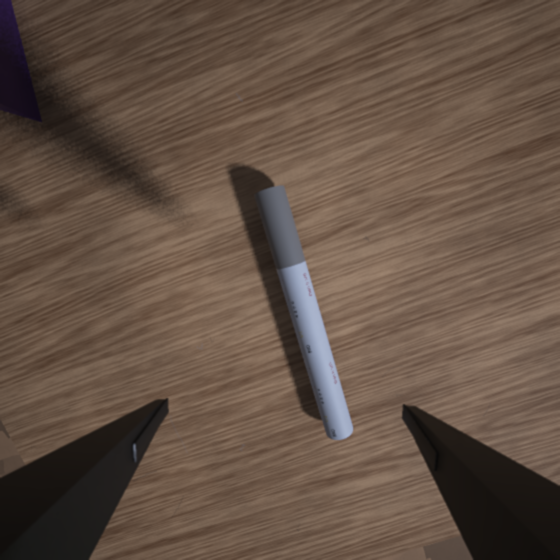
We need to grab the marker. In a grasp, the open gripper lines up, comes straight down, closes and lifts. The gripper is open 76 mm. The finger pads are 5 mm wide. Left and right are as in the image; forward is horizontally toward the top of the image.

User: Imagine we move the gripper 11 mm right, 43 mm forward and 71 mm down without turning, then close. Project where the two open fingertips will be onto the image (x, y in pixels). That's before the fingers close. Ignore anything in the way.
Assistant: [234, 258] and [376, 260]

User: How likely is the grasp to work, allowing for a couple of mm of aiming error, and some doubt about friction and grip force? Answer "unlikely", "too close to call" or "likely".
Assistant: likely

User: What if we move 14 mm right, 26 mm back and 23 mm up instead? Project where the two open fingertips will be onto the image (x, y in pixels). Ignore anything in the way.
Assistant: [194, 542] and [483, 553]

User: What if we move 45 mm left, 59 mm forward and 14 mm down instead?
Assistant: [49, 224] and [266, 227]
